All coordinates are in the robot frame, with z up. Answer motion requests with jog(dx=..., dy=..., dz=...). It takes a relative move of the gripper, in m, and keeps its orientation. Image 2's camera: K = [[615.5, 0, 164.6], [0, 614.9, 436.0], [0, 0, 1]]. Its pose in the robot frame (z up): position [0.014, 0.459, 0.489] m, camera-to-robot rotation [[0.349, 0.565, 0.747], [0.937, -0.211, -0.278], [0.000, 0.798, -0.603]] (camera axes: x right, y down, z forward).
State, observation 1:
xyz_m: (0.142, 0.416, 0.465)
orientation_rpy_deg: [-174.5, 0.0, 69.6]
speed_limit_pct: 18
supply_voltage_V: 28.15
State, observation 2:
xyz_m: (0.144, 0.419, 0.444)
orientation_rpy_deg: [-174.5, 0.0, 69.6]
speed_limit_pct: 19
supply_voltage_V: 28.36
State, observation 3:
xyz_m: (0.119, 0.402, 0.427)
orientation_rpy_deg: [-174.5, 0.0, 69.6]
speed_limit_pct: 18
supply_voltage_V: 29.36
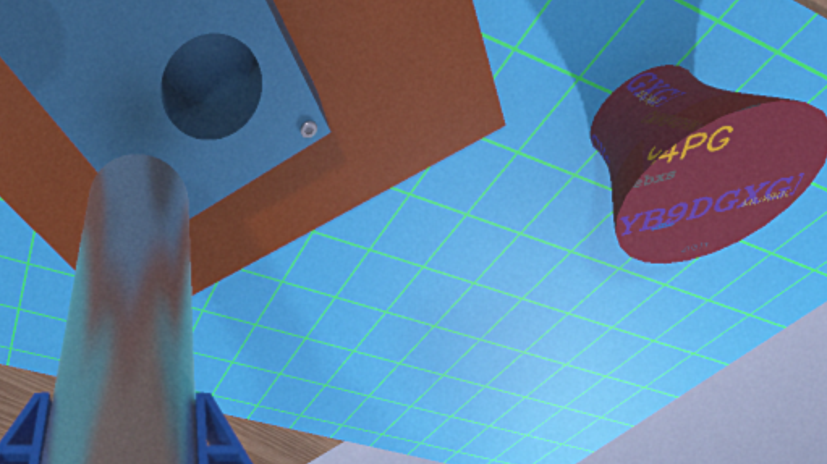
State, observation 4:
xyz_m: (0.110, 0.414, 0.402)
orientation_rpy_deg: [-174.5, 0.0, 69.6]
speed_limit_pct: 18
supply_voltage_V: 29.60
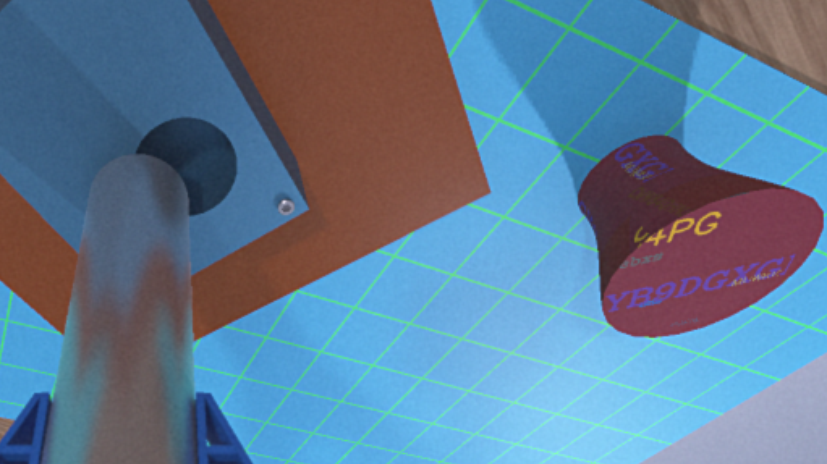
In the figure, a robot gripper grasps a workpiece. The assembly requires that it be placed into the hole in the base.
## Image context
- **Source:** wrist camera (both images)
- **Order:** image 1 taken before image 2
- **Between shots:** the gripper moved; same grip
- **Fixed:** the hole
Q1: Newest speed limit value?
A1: 18%

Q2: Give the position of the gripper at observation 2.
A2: (0.144, 0.419, 0.444)

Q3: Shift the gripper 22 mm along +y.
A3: jog(dx=0.000, dy=0.022, dz=0.000)

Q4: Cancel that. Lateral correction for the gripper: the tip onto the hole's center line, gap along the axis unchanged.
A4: jog(dx=-0.005, dy=0.017, dz=0.000)
